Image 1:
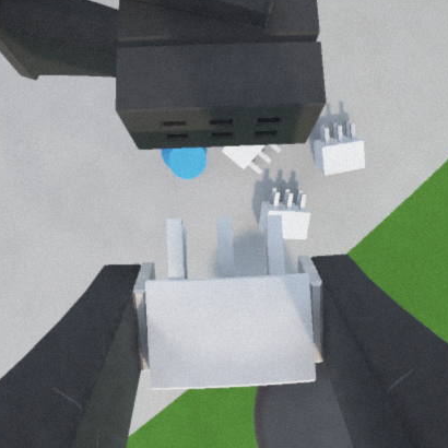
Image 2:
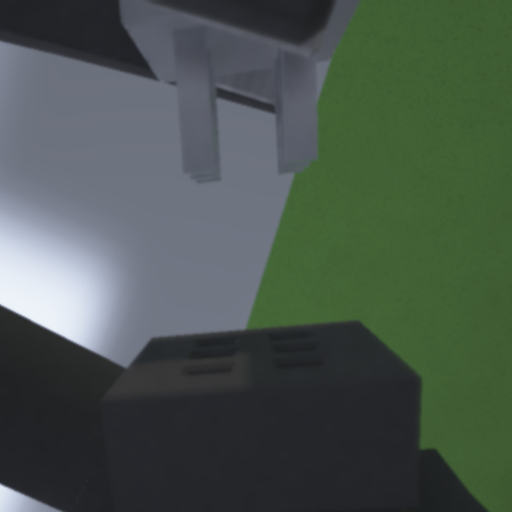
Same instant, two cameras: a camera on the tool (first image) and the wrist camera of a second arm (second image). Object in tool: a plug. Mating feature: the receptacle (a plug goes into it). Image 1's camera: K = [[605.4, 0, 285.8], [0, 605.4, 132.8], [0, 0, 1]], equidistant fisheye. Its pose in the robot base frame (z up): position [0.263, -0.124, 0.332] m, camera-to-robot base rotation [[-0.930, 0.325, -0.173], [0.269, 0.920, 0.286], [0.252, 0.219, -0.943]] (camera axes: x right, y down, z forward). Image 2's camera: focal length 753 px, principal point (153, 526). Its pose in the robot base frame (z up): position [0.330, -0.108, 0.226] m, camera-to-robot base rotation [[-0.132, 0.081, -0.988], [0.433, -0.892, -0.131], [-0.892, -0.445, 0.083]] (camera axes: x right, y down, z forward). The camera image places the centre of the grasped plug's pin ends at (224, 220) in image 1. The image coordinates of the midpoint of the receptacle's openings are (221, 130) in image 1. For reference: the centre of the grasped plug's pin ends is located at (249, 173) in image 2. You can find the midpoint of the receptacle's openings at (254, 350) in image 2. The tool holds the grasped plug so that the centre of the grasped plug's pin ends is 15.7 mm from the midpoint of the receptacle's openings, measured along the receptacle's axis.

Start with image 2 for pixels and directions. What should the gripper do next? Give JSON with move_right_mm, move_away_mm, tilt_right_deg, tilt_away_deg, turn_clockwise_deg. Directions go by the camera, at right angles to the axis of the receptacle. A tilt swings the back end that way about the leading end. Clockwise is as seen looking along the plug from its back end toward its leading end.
{"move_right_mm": -0.4, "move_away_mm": 0.2, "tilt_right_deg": 0, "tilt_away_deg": 0, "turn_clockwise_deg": 0}

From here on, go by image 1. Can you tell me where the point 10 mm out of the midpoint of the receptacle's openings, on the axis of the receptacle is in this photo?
(223, 187)

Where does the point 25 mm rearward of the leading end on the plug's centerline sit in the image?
(232, 369)

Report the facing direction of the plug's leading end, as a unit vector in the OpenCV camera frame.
[-0.06, -0.96, 0.26]

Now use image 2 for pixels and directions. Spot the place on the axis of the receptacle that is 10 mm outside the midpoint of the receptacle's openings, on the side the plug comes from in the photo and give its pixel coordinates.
(248, 241)

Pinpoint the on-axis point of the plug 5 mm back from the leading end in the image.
(246, 109)

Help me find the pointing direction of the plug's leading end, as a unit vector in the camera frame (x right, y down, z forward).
[0.10, 0.93, 0.37]

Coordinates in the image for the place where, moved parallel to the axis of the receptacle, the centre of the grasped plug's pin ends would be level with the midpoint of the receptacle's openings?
(257, 350)

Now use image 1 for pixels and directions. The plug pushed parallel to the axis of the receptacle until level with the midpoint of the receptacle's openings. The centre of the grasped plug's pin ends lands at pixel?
(220, 130)
